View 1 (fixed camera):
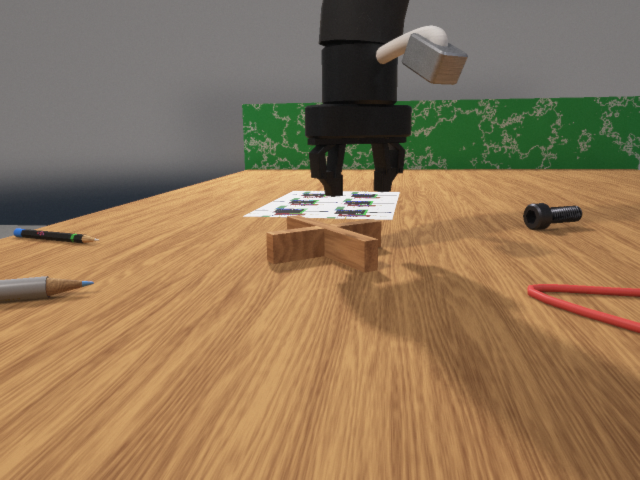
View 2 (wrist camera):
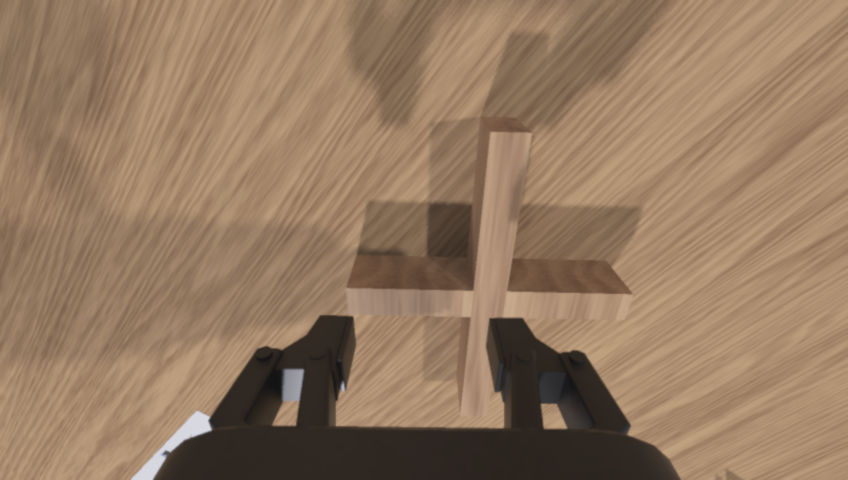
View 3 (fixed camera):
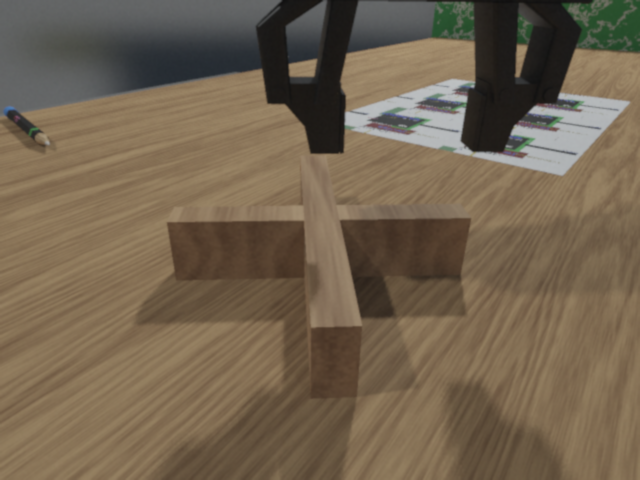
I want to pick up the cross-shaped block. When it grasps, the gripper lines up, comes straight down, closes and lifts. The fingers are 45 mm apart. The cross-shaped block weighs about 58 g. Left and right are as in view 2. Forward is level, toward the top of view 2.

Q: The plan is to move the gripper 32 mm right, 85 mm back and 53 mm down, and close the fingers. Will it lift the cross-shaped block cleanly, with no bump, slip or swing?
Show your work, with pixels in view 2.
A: Open fingertips: (439, 380) and (517, 381)
Their height above the table: 5 mm
Way in: clear.
The fingers overlap it by 22 mm from their tips.
Width at the pads: 13 mm
Once gripped, the pads press on it head-on.
Weight: about 58 g
Center of mass: (484, 286), 71 mm horizontally from the middle of where it's gripped
The pads can hold that.
Answer: Yes.

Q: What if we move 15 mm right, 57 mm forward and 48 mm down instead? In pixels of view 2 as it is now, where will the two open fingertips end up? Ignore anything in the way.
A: (401, 128) and (519, 130)

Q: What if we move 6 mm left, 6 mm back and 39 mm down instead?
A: (356, 280) and (459, 281)
